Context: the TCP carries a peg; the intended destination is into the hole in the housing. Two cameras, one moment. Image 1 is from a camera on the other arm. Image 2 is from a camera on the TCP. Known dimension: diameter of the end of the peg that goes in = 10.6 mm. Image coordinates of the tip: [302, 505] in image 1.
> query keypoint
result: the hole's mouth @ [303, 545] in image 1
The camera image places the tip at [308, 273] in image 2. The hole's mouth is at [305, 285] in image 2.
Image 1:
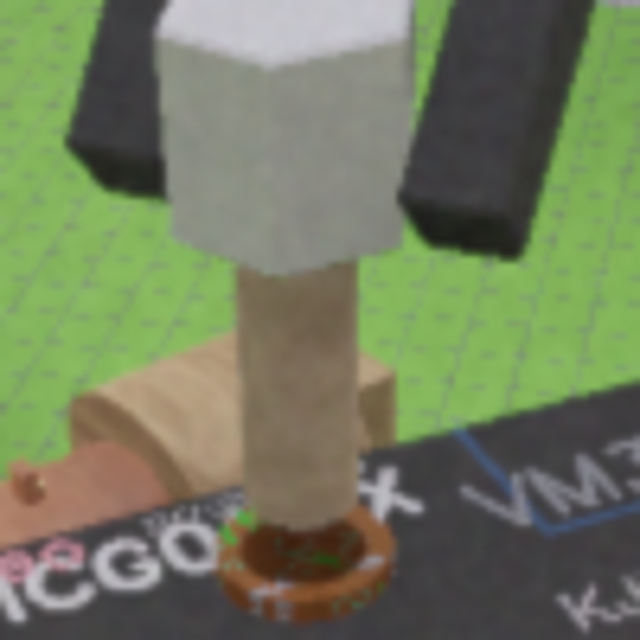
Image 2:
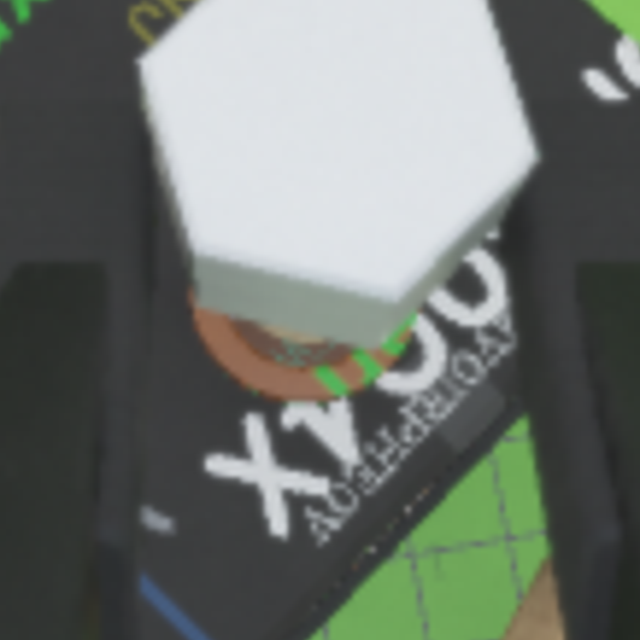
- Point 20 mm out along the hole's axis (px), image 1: [298, 358]
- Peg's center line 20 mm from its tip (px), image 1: [296, 310]
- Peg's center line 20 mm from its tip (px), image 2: [318, 212]
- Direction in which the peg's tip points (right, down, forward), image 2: [0.00, 0.26, 0.97]
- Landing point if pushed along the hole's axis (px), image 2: [305, 285]
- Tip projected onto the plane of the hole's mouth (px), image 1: [303, 545]
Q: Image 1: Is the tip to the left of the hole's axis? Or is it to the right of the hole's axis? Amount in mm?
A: 0.0 mm
